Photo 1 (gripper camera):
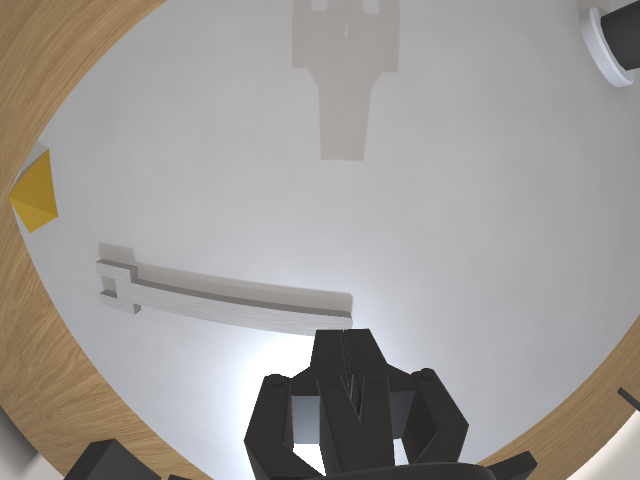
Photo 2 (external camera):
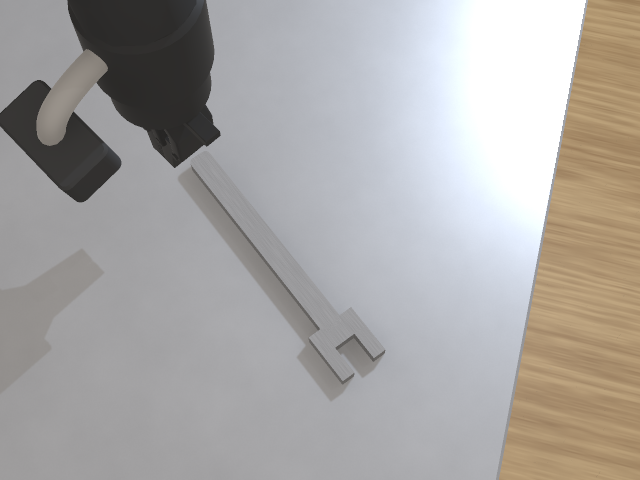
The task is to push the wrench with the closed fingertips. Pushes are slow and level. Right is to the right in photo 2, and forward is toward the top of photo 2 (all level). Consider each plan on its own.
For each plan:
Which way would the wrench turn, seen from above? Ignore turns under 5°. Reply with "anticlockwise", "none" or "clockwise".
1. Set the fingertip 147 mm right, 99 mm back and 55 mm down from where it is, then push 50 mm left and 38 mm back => clockwise
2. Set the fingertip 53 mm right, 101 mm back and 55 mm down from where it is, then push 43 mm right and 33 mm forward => anticlockwise
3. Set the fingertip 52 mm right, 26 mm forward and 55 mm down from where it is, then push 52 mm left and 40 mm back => anticlockwise
